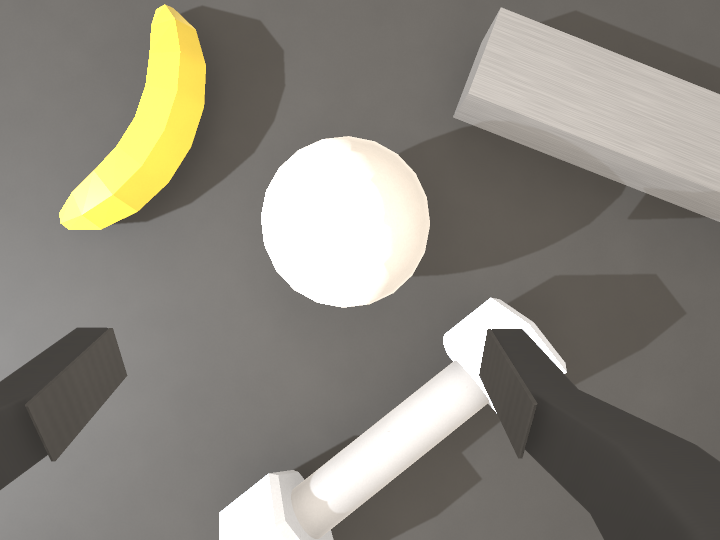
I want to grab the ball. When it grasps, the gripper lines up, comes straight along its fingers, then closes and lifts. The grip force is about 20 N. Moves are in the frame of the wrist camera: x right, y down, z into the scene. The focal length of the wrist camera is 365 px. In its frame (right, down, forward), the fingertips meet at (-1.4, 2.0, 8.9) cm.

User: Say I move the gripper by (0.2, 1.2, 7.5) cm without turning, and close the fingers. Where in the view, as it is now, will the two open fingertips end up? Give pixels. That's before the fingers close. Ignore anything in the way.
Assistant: (235, 342) and (431, 342)

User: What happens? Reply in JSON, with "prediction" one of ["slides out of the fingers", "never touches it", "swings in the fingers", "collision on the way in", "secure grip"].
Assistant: {"prediction": "never touches it"}
